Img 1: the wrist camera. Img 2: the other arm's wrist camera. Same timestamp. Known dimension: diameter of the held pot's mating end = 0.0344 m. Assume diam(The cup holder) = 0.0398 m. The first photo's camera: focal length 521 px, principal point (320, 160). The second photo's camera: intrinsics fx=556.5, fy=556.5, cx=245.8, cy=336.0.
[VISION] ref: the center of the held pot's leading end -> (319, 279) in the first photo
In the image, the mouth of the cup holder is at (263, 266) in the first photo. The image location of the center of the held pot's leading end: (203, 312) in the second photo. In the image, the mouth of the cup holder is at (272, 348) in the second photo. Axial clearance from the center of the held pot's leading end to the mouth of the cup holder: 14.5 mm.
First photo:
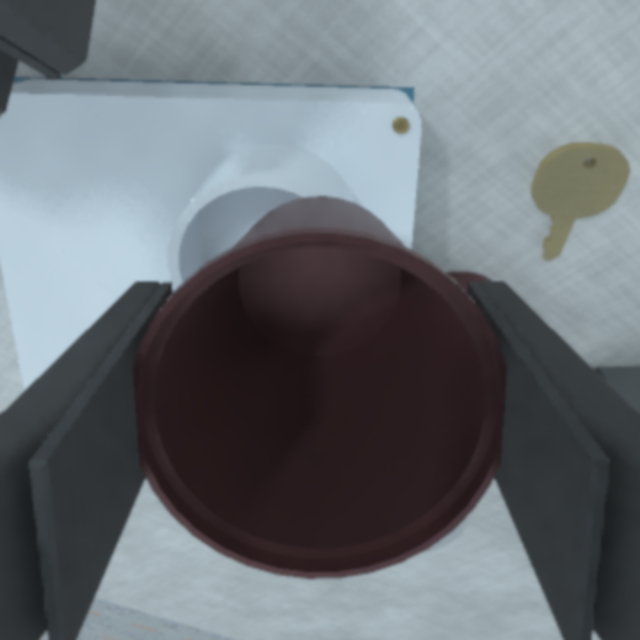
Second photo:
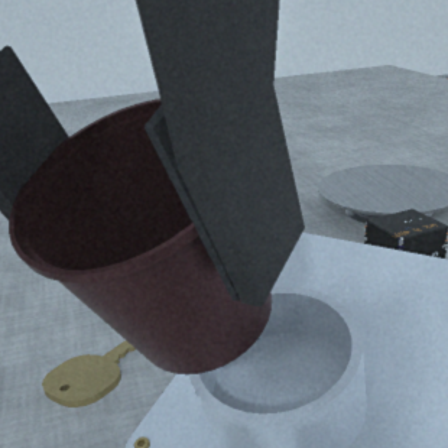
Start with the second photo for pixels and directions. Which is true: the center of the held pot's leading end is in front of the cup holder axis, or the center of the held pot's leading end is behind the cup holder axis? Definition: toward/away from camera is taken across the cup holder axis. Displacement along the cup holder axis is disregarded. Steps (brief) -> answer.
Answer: The second photo: leading end at (203, 312), cup holder at (272, 348)
The first photo: leading end at (319, 279), cup holder at (263, 266)
Let g be the gap along the axis, d the offset away from the second photo's camera, and s the offset to the right in the second photo
s ≈ -13.9 mm
In the second photo it looks 12.3 mm out along the axis: 0.66 g + 0.75 d + 0.06 s = 12.3
In the first photo it looks 11.5 mm across the axis (right is positive): 0.84 d - 0.55 s = 11.5
Solving: g = 14.7 mm, d = 4.6 mm
Answer: behind
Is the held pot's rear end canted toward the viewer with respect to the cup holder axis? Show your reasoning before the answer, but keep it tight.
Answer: If it were straight, the held pot would be seen about 47° from end-on
It's seen about 43° from end-on
Its rear end leans 47 - 43 = 4° toward the viewer, so its leading end points away from the viewer
Answer: yes
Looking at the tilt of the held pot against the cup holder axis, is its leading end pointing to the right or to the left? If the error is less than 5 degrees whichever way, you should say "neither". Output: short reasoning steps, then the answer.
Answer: Leading end at (203, 312)
30 mm back along its center line: (150, 224)
If it were straight, that would be at (165, 210)
The difference has a component of 17.8 px to the left
At about 4.99 px/mm, that's 17.8 / 4.99 = 3.6 mm
Its rear end leans asin(3.6 / 30) = 7° that way, so its leading end points to the right
Answer: right
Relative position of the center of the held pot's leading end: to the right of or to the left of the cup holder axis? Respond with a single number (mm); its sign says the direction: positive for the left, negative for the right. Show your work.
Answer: Leading end at (203, 312), cup holder at (272, 348)
Gap along the axis ≈ 14.5 mm
Pushed straight in, it lands at (217, 351)
Its miss has a component of 54.0 px to the left
Scale that way ≈ 3.89 px/mm
Offset = 54.0 / 3.89 = 13.9 mm
Answer: 13.9
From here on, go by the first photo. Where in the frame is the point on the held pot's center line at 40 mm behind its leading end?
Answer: (319, 405)
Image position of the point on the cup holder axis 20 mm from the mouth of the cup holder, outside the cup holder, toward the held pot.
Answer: (249, 318)
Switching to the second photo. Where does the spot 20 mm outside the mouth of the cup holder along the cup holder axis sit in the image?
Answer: (258, 291)
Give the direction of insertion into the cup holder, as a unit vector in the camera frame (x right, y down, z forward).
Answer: [0.20, 0.66, 0.73]
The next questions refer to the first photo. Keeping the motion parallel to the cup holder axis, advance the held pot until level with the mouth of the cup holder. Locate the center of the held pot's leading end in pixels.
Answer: (322, 245)
